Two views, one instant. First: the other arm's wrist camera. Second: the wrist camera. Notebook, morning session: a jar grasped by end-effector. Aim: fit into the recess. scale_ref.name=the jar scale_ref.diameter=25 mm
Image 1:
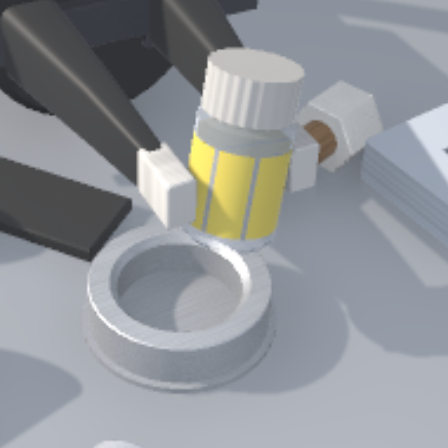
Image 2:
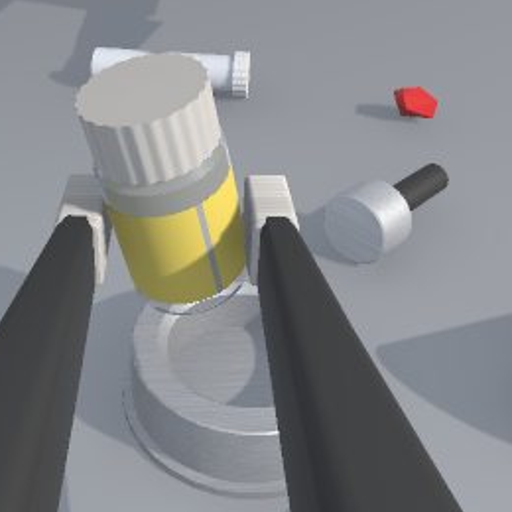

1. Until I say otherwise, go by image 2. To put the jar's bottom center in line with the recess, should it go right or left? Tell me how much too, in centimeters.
Right, 1.18 cm

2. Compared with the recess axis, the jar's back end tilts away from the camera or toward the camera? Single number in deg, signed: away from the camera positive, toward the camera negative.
-11

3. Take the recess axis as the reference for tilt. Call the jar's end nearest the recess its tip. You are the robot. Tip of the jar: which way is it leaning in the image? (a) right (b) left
a

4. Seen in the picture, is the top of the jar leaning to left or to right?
left

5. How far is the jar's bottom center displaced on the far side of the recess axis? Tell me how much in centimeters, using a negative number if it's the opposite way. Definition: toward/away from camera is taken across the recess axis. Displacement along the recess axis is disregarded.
0.19

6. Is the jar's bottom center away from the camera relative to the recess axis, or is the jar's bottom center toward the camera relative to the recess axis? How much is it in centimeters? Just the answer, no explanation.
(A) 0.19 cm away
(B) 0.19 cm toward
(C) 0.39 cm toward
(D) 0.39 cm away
A
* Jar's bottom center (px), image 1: (225, 234)
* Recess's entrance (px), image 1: (180, 280)
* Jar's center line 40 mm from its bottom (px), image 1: (252, 91)
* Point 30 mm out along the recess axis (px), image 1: (182, 194)
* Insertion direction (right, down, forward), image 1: [-0.04, 0.74, 0.67]
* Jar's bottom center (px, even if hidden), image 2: (193, 273)
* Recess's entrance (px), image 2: (245, 337)
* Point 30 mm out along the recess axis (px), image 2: (253, 219)
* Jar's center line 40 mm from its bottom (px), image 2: (150, 119)
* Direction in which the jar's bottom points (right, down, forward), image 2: [0.19, 0.82, 0.55]
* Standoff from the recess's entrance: 1.48 cm
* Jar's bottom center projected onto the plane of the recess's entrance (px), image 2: (192, 328)
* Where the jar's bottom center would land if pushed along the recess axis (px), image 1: (223, 274)
